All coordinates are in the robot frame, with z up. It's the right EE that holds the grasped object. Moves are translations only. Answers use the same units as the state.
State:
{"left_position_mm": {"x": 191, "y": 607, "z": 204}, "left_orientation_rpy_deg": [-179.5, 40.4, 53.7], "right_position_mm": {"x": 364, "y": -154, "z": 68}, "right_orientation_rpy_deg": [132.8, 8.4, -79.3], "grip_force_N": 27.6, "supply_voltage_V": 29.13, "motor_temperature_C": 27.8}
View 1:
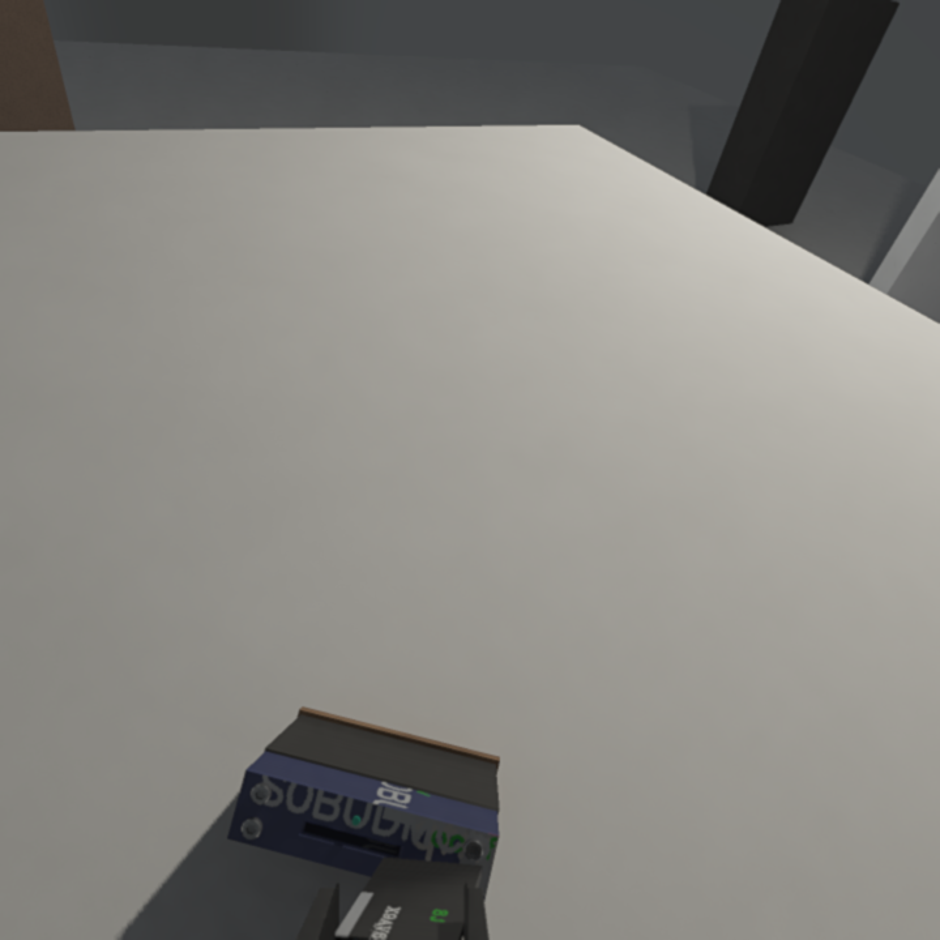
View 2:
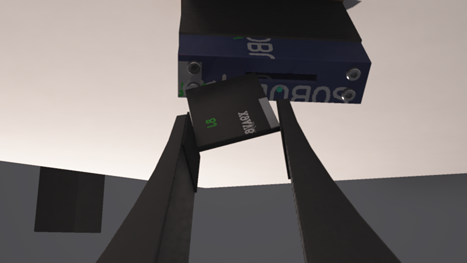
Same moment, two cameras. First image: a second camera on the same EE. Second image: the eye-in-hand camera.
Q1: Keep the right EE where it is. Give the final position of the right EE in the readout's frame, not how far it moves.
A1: {"x": 364, "y": -154, "z": 68}
